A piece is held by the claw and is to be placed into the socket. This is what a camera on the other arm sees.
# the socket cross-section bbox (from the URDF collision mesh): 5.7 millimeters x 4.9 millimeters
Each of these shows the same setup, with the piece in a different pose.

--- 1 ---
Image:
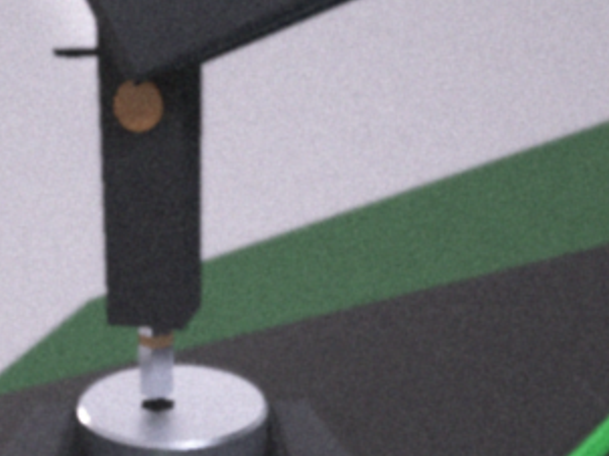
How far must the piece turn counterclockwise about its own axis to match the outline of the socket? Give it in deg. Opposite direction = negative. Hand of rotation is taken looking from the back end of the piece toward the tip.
+9

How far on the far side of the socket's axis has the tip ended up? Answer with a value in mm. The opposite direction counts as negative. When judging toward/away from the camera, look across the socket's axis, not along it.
+0.1

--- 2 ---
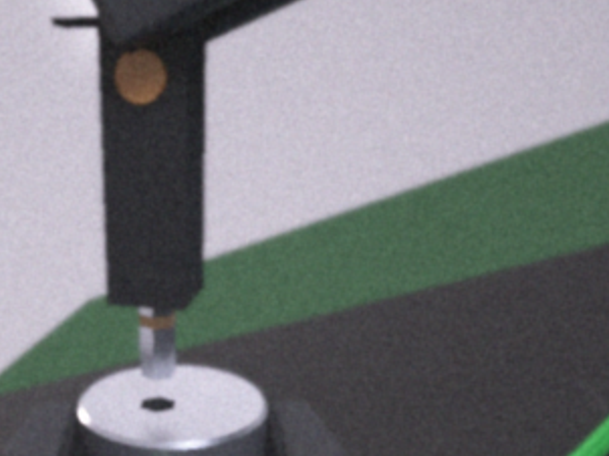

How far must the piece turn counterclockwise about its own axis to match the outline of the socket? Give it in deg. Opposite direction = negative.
+9

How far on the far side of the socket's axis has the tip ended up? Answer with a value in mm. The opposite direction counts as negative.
-1.1
